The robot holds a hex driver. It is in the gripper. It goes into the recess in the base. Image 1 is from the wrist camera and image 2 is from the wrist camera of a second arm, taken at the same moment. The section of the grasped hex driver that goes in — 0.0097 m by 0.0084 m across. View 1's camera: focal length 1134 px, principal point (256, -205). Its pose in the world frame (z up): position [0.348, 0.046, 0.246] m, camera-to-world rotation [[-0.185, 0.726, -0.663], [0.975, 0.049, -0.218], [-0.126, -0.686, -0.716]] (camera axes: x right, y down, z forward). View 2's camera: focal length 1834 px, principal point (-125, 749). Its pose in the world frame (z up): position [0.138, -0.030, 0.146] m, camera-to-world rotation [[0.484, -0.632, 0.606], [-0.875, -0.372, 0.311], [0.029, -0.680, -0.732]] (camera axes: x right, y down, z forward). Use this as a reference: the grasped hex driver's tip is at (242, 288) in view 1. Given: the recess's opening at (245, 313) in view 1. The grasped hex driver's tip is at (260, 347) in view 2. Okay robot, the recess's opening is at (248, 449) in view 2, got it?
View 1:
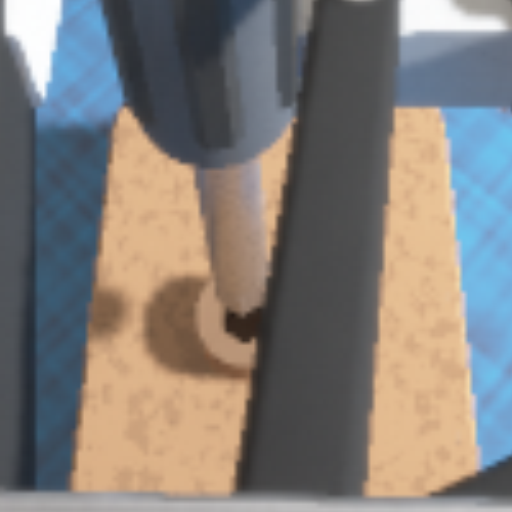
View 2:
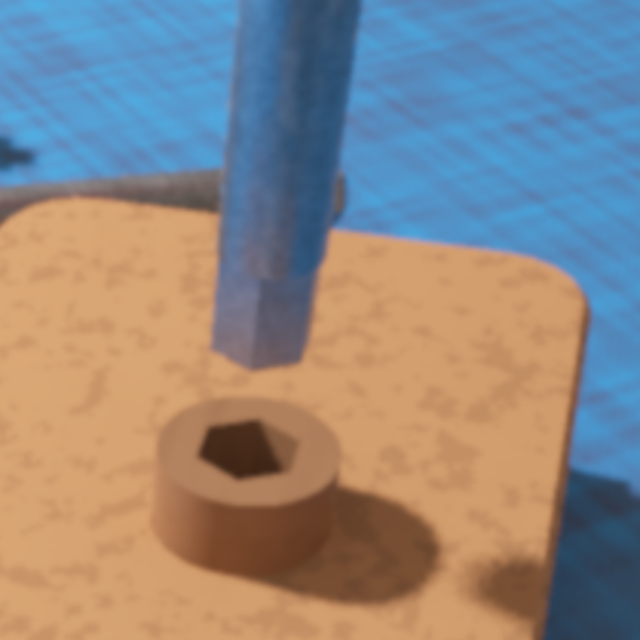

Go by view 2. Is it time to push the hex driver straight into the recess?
Yes. It's lined up and straight, so push it straight in.
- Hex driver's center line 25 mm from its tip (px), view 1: (234, 227)
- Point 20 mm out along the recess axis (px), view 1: (239, 270)
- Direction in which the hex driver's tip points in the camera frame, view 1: [0.04, 0.69, 0.72]
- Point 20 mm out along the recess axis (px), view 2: (270, 265)
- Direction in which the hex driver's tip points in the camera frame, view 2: [0.05, 0.70, 0.71]
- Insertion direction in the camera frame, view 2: [0.05, 0.70, 0.71]
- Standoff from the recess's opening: 11.6 mm
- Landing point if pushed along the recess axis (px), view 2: (247, 450)
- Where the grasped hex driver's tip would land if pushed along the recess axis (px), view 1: (245, 312)

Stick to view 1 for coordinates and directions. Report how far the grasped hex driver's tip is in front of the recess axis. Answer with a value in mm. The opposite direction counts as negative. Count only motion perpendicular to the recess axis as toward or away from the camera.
-0.2

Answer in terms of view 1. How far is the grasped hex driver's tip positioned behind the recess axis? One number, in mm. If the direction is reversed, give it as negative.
0.2
